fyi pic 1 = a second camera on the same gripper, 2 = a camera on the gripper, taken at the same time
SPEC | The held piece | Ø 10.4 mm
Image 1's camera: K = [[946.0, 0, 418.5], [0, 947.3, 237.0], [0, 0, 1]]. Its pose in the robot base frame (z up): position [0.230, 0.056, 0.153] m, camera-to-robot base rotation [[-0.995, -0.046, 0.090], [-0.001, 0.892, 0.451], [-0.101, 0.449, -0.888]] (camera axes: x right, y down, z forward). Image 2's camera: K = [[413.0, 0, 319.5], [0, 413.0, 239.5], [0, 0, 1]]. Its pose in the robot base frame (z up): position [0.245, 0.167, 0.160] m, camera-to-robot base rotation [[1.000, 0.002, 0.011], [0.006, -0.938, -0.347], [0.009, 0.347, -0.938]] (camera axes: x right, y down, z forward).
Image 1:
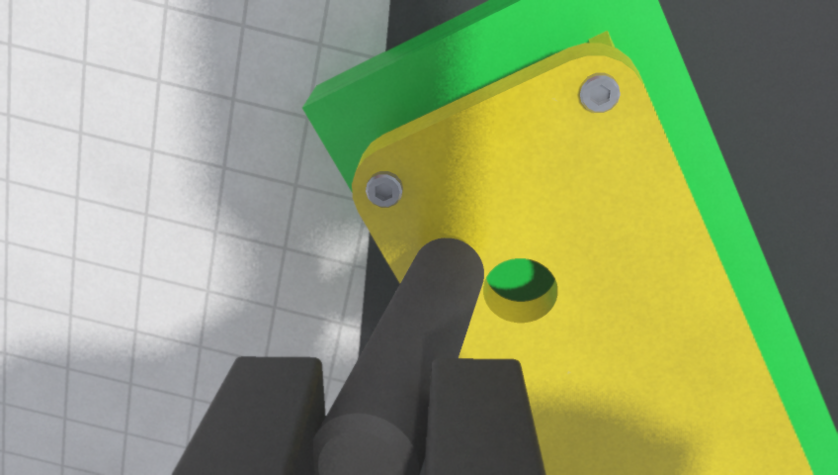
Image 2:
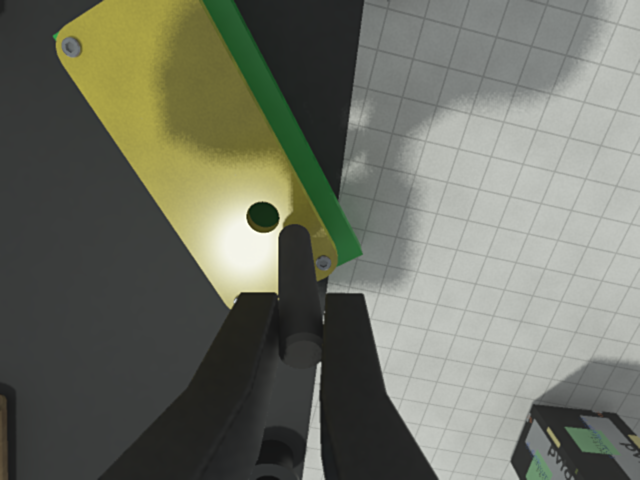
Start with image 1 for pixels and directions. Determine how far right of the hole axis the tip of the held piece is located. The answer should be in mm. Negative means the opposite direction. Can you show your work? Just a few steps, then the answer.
Tip at [449, 269], hole at [520, 291]
Gap along the axis ≈ 3.9 mm
Pushed straight in, it lands at [451, 256]
Its miss has a component of 71.5 px left
Scale that way ≈ 6.76 px/mm
Offset = 71.5 / 6.76 = 10.6 mm
Answer: -10.6
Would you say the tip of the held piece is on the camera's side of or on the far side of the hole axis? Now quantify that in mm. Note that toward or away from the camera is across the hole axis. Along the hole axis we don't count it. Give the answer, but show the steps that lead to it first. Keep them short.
Image 1: tip at [449, 269], hole at [520, 291]
Image 2: tip at [294, 236], hole at [262, 217]
Let g be the gap along the axis, d the offset away from image 1's camera, and s the offset to the right in image 1
s ≈ -10.6 mm
In image 1 it looks -2.9 mm out along the axis: 0.5 g + 0.86 d + 0.06 s = -2.9
In image 2 it looks 1.9 mm out along the axis: 0.32 g - 0.88 d + 0.34 s = 1.9
Solving: g = 3.8 mm, d = -4.9 mm
Answer: 4.9 mm to the camera's side
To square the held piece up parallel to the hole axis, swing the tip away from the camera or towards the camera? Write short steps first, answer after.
If it were straight, the held piece would be seen about 29° from end-on
It's seen about 22° from end-on
Its rear end leans 29 - 22 = 7° towards the camera, so its tip points away from the camera
Answer: Towards
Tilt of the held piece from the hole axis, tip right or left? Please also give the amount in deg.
5 deg right
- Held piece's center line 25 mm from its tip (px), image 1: [417, 341]
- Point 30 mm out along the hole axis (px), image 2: [249, 251]
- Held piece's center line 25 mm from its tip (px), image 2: [297, 279]
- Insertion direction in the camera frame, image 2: [-0.01, -0.35, 0.94]
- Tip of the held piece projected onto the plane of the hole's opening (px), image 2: [294, 232]
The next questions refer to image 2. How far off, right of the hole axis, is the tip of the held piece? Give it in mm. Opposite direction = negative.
11.4
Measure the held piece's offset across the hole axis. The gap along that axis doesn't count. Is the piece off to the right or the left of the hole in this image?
The right
